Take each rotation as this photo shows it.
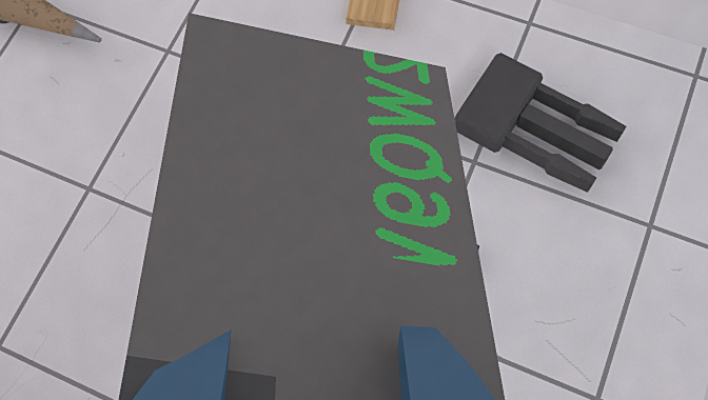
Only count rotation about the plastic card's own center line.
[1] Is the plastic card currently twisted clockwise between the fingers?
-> Yes
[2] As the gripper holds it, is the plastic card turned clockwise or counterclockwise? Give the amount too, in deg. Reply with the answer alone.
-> Clockwise, 15°
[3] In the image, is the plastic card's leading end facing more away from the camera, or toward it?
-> Away
